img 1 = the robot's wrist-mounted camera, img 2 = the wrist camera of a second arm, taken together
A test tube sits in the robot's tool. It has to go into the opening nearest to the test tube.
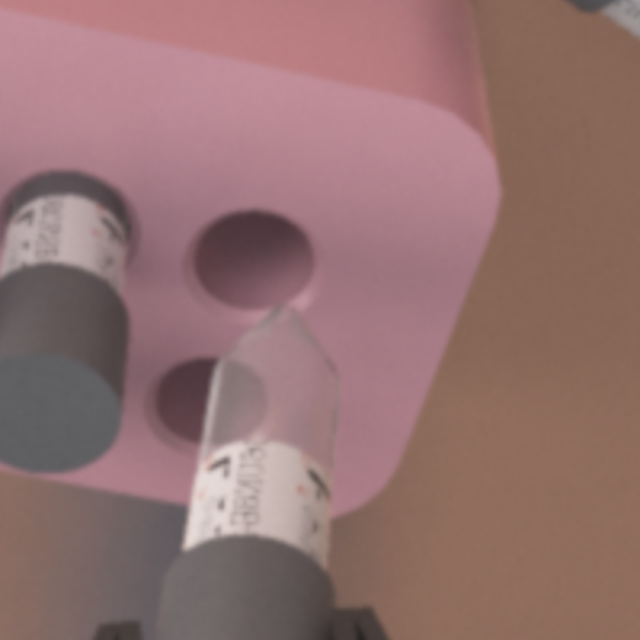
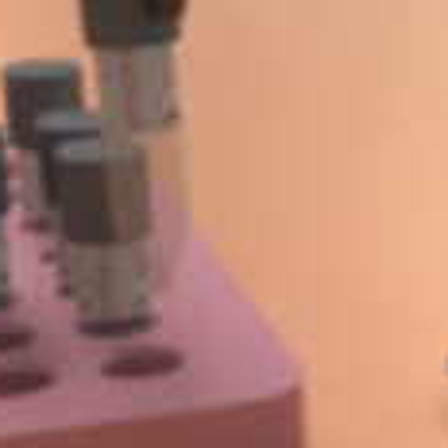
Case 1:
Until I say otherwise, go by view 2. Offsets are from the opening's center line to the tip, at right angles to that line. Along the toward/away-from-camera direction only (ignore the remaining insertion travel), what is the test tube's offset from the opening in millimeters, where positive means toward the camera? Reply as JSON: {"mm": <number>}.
{"mm": 1}

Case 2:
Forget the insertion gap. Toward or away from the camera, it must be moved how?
Away from the camera

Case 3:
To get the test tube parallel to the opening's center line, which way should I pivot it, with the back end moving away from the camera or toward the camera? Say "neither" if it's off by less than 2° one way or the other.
Toward

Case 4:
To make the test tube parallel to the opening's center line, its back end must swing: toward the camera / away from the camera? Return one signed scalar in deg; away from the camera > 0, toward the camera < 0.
-4.3

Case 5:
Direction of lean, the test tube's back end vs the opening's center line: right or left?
Left

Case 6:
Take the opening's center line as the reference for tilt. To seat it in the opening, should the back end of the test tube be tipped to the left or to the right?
right
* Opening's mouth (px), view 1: (254, 268)
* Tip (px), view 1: (285, 316)
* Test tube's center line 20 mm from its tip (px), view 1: (266, 468)
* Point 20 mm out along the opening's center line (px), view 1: (252, 407)
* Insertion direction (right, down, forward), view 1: [0.02, -0.66, 0.75]
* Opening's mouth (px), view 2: (138, 362)
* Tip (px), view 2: (160, 290)
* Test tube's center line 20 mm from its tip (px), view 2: (144, 147)
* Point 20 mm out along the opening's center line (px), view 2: (128, 225)
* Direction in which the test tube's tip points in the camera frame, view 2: [0.06, 0.95, 0.30]
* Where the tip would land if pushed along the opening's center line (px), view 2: (165, 364)
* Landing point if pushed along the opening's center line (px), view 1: (285, 244)
